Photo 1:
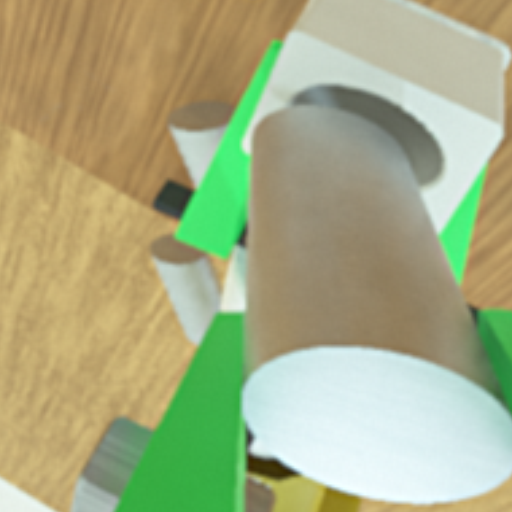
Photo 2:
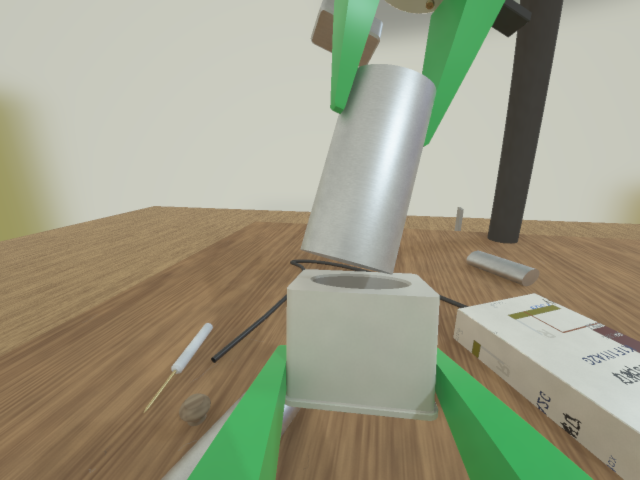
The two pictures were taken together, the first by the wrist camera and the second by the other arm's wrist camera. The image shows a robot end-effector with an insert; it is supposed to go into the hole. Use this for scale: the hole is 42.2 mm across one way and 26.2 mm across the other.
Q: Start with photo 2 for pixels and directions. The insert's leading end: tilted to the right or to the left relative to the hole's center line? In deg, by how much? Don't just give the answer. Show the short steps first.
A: Leading end at (345, 261)
50 mm back along its center line: (373, 155)
If it were straight, that would be at (348, 143)
The difference has a component of 25.9 px to the right
At about 2.32 px/mm, that's 25.9 / 2.32 = 11.2 mm
Its rear end leans asin(11.2 / 50) = 13° that way, so its leading end points to the left
Final answer: 13° left
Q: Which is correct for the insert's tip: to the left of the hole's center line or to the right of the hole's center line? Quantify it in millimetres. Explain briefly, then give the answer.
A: Leading end at (345, 261), hole at (359, 280)
Gap along the axis ≈ 8.6 mm
Pushed straight in, it lands at (345, 281)
Its miss has a component of 14.6 px to the left
Scale that way ≈ 2.3 px/mm
Offset = 14.6 / 2.3 = 6.3 mm
Final answer: 6.3 mm left
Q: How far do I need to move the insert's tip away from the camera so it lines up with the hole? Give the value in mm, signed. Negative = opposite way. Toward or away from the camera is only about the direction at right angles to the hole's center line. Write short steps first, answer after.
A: Photo 2: leading end at (345, 261), hole at (359, 280)
Photo 1: leading end at (329, 155), hole at (363, 139)
Let g be the gap along the axis, d the offset away from photo 2's camera, and s the offset to the right in photo 2
s ≈ -6.4 mm
In photo 2 it looks 7.7 mm out along the axis: 0.97 g + 0.23 d + 0.01 s = 7.7
In photo 1 it looks 6.4 mm out along the axis: 0.54 g - 0.83 d + 0.12 s = 6.4
Solving: g = 8.7 mm, d = -3.0 mm
Final answer: +3.0
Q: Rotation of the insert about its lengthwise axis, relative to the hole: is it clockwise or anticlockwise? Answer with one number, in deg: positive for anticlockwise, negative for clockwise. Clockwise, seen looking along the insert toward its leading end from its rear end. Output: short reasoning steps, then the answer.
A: Across its leading end, its midline runs from (300, 249) to (391, 274)
Matched to the hole, that would run from (301, 249) to (391, 274)
So it's rolled about 2° anticlockwise
Final answer: +2
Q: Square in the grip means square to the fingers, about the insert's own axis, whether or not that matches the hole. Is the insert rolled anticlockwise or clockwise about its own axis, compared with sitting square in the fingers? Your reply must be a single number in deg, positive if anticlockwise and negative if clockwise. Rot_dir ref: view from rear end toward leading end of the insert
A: -20
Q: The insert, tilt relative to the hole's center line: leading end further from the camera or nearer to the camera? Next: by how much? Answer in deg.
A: 13° nearer
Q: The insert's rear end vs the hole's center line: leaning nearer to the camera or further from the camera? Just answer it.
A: further
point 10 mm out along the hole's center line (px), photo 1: (357, 161)
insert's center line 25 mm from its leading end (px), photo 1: (339, 206)
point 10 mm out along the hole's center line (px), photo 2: (360, 258)
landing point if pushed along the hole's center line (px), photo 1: (336, 137)
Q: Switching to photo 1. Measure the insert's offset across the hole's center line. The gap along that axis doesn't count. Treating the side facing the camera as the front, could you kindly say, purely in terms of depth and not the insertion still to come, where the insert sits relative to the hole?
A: Behind it
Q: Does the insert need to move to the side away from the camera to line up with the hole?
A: No
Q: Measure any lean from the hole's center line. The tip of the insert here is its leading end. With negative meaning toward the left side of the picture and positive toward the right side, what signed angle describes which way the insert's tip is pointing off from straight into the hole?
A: -14°
